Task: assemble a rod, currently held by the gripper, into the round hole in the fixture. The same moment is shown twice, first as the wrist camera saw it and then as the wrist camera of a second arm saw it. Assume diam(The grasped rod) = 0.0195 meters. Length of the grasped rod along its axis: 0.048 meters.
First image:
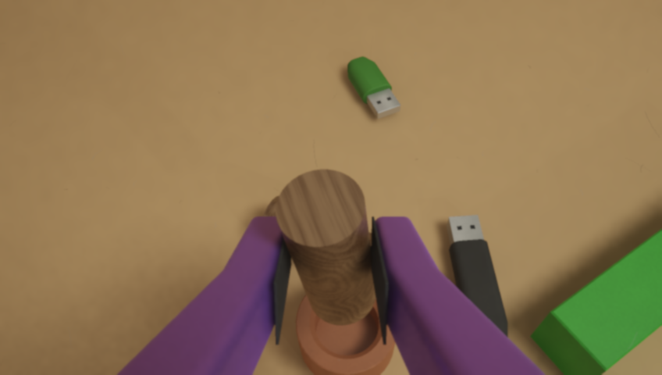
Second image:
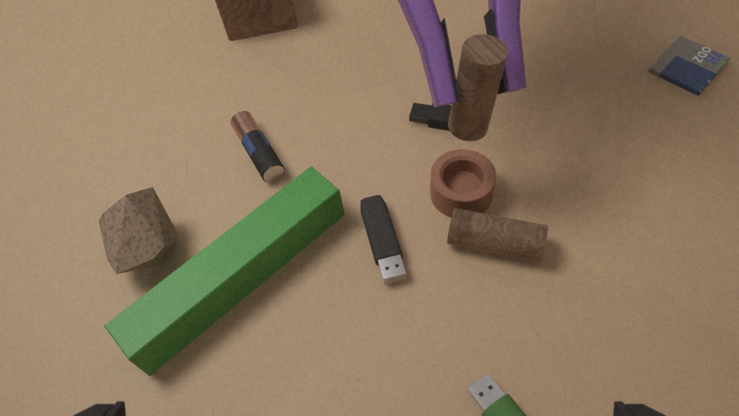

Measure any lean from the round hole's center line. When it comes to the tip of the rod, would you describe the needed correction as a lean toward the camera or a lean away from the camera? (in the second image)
Away

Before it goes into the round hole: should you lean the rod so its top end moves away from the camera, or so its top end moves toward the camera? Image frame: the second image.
toward

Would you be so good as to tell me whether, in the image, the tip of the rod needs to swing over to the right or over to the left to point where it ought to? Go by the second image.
It needs to swing 5° over to the right.

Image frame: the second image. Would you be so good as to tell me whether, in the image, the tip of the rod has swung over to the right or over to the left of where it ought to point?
It has swung 5° over to the left.

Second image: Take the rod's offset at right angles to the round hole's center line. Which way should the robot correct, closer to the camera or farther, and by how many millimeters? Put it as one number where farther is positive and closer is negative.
-4.0 mm

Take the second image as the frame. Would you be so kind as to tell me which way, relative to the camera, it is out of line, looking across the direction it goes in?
Away from the camera
